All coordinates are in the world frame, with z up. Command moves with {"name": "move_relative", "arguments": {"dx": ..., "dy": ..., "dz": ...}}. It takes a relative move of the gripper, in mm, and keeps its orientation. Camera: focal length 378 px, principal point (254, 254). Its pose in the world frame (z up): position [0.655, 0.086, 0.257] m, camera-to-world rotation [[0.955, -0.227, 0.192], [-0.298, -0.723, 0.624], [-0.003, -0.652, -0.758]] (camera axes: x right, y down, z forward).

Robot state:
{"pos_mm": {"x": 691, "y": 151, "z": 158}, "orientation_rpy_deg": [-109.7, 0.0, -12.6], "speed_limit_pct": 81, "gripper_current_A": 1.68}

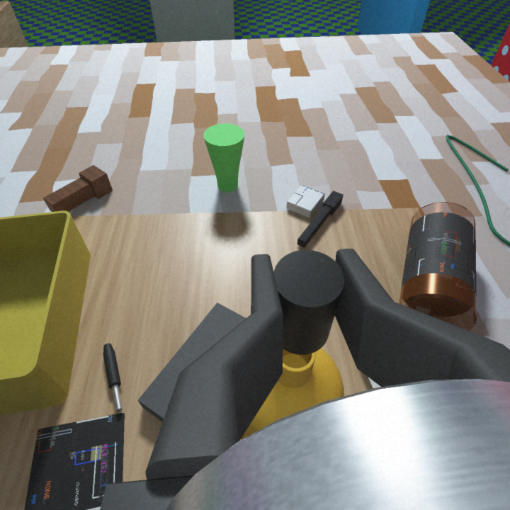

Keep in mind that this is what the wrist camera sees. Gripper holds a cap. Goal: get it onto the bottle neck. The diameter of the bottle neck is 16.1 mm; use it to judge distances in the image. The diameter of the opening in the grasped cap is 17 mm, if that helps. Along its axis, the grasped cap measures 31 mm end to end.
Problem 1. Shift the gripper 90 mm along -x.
{"name": "move_relative", "arguments": {"dx": -90, "dy": 0, "dz": 0}}
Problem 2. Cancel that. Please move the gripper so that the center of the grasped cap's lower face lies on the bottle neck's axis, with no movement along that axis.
{"name": "move_relative", "arguments": {"dx": 0, "dy": 0, "dz": 0}}
